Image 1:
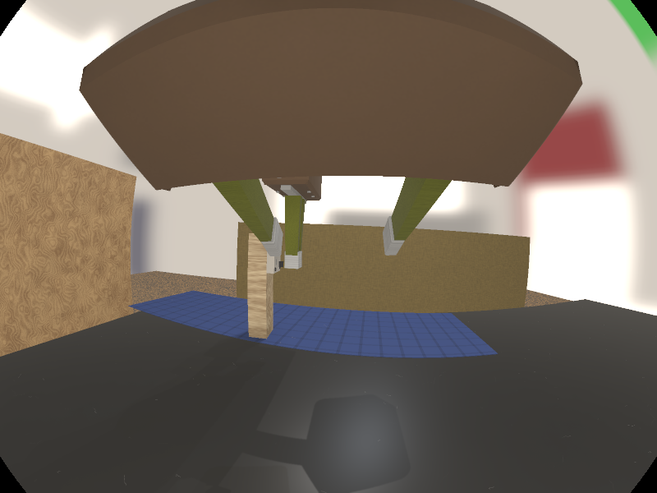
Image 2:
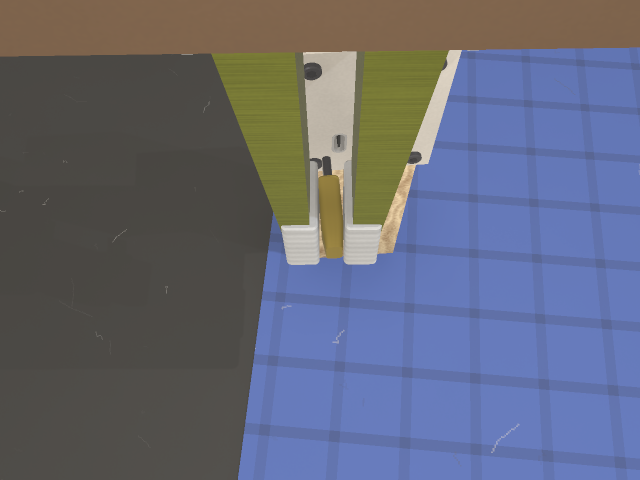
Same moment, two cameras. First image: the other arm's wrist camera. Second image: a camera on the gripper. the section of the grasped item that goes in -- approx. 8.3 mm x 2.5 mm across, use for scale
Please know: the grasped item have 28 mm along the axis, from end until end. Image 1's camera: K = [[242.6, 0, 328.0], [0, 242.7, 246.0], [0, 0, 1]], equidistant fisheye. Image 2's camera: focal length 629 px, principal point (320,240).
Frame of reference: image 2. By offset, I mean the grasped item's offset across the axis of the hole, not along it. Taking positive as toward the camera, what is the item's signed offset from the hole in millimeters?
-2.1 mm

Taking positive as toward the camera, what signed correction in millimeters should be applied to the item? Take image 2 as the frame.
+2.1 mm
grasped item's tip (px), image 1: (278,264)
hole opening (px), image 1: (276,261)
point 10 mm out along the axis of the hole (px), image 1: (283,262)
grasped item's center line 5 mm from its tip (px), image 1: (282,264)
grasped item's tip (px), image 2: (326,162)
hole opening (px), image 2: (339,143)
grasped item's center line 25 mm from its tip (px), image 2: (333,242)
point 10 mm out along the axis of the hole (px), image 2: (342,173)
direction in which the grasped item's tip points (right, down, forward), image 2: [-0.07, -0.92, 0.38]
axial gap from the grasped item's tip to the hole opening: 4.8 mm
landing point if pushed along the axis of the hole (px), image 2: (325,148)
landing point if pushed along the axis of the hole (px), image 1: (275,263)

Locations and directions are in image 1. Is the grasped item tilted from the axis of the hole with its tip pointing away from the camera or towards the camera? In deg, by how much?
0 degrees
